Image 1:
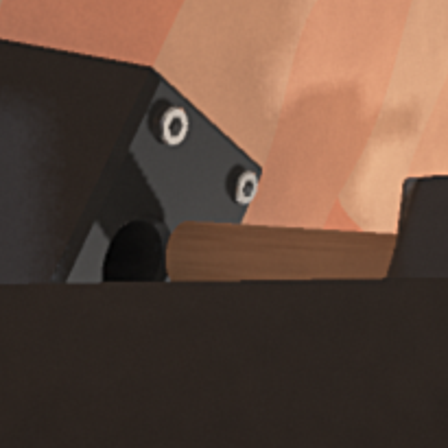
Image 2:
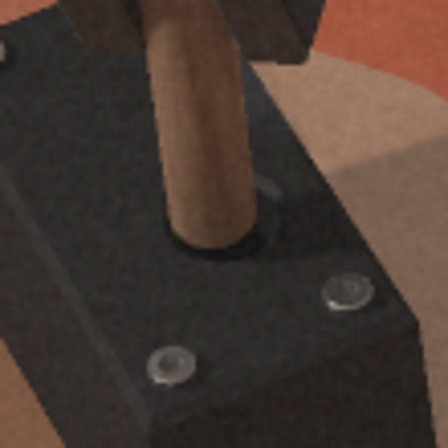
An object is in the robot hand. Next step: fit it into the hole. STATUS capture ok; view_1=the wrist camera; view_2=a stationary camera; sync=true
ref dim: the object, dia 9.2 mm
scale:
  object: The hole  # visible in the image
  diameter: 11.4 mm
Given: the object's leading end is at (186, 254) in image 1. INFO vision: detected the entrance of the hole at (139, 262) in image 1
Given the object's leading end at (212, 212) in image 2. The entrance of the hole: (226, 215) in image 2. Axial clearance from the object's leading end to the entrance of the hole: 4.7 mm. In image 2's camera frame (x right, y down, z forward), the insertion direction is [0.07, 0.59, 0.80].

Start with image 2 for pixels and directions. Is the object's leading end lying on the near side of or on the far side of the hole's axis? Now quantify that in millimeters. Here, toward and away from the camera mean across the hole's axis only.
Near side, 3.6 mm
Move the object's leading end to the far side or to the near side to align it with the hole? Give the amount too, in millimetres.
Far side, 3.6 mm
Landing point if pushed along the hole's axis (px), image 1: (157, 247)
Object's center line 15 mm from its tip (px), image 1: (286, 262)
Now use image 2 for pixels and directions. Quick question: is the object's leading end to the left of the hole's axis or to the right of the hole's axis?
Left
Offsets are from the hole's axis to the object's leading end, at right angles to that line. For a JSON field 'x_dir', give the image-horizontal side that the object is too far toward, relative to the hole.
left
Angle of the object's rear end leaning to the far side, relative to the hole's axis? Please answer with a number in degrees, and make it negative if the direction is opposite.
-10
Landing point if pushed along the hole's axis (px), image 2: (218, 242)
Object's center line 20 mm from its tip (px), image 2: (199, 103)
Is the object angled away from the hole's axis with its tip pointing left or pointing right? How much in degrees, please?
Left, 2 degrees
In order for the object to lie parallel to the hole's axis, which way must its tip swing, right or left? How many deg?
Right, 2 degrees
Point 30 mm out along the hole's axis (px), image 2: (189, 17)
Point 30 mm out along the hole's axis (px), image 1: (334, 317)
